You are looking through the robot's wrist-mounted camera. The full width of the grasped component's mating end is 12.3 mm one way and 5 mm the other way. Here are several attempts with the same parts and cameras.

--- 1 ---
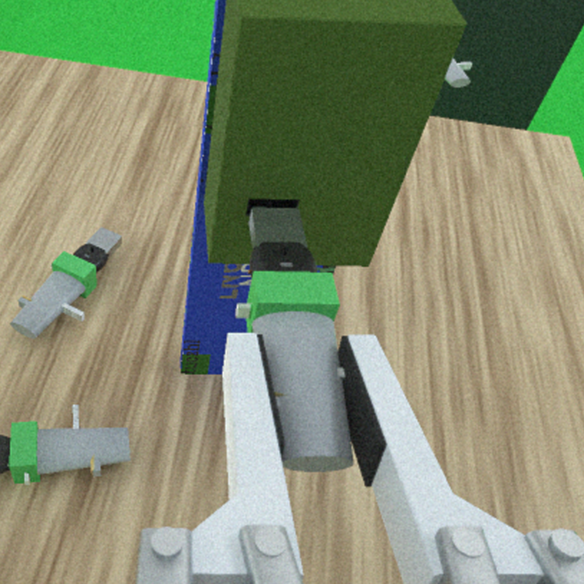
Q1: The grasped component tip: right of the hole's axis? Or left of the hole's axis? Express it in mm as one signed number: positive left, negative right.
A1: 0.0
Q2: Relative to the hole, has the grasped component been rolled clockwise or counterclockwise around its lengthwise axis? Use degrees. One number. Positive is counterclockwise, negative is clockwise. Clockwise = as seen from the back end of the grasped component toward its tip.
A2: 0.0
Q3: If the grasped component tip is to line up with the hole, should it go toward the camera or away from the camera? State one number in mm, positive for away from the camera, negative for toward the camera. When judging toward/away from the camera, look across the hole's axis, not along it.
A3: 0.0
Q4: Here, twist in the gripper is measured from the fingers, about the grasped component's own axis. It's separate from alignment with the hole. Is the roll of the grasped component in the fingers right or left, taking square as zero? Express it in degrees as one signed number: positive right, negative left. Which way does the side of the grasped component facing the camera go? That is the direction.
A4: 0.0

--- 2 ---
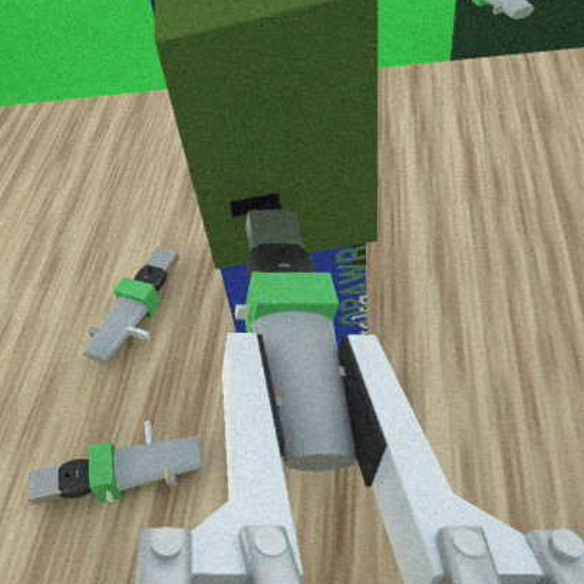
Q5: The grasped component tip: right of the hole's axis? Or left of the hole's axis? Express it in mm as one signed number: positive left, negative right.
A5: -3.3
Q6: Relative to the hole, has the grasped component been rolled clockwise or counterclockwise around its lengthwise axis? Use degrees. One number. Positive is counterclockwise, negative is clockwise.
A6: -16.0
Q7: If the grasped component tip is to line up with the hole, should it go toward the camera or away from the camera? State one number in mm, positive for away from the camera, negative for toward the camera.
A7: 0.0
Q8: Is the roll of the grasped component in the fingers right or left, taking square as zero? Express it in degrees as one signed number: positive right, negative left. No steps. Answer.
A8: 0.0

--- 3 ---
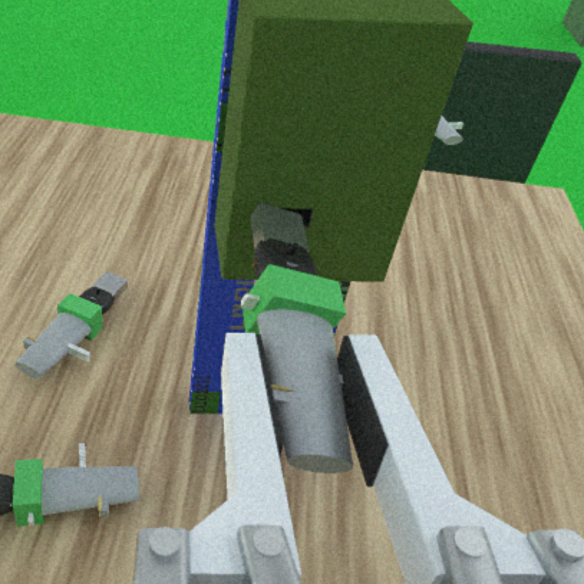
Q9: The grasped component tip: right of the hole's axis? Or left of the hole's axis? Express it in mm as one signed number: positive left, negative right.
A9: 2.4
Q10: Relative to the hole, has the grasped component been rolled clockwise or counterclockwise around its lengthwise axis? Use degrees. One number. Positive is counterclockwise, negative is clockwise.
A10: -17.3
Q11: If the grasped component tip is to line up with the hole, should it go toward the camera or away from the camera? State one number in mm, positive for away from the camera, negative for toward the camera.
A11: 2.4
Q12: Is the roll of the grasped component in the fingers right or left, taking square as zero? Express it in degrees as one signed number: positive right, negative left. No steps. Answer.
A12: 17.3
